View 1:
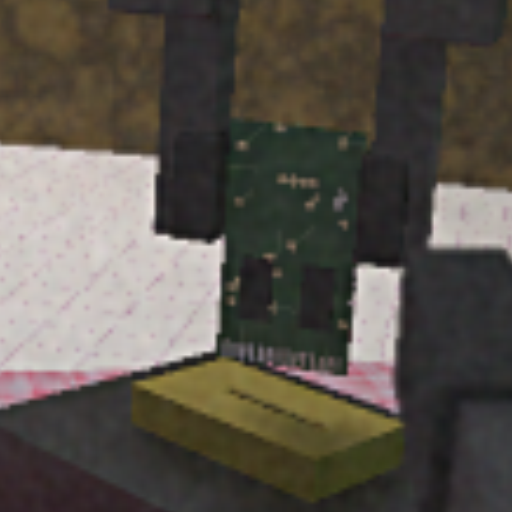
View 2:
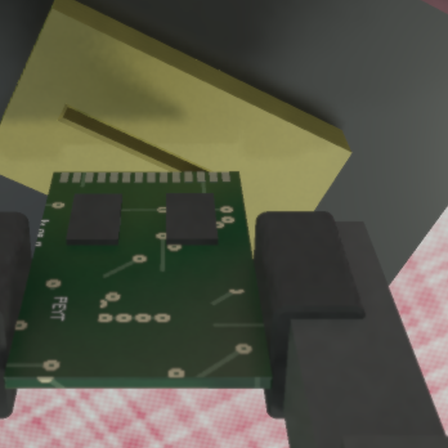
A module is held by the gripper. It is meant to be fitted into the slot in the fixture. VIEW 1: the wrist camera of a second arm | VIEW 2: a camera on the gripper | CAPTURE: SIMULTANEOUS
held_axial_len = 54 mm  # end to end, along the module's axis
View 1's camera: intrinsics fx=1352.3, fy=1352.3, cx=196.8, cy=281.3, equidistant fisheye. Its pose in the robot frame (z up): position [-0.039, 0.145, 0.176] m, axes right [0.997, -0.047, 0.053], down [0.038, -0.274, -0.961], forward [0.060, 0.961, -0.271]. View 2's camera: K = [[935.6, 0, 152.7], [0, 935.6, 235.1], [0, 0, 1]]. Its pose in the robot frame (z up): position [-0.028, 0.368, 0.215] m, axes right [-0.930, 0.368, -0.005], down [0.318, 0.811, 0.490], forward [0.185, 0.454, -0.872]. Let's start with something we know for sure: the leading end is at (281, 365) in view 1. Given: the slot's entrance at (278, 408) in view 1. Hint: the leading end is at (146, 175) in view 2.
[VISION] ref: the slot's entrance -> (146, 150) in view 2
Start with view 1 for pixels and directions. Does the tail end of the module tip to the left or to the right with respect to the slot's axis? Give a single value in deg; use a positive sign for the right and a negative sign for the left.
0

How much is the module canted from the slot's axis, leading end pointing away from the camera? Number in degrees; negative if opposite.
0

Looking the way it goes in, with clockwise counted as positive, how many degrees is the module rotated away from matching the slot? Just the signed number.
-27

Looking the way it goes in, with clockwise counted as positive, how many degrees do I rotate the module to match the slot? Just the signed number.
+27
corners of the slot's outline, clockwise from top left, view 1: (226, 390), (232, 388), (333, 427), (327, 430)
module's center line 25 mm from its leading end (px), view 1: (289, 257)
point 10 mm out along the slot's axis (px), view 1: (281, 367)
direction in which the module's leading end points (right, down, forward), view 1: [-0.06, 0.96, 0.27]
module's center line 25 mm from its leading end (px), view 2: (143, 253)
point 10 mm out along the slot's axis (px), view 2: (145, 175)
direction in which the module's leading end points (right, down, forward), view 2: [0.01, -0.49, 0.87]
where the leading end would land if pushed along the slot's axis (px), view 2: (146, 149)
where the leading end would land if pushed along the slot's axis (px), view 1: (277, 408)
